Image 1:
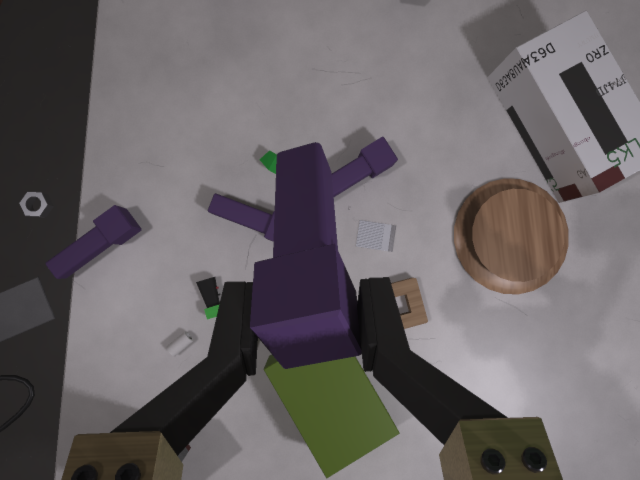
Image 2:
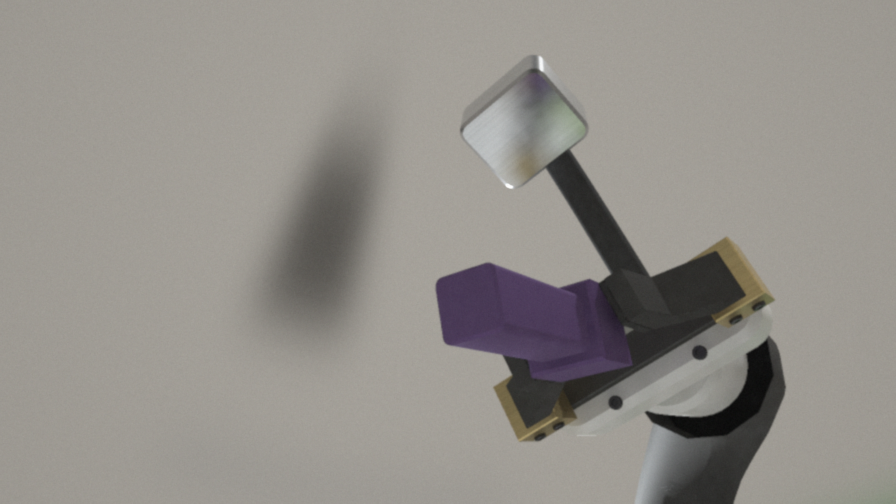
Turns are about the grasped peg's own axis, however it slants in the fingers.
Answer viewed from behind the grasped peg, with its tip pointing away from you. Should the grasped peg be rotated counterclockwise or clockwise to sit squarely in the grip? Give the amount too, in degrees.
Clockwise, 18 degrees
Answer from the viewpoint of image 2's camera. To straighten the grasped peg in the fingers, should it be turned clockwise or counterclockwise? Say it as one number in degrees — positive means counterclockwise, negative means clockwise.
18
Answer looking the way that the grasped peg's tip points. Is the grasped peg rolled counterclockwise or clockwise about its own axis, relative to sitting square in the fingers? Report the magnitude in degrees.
Counterclockwise, 18 degrees
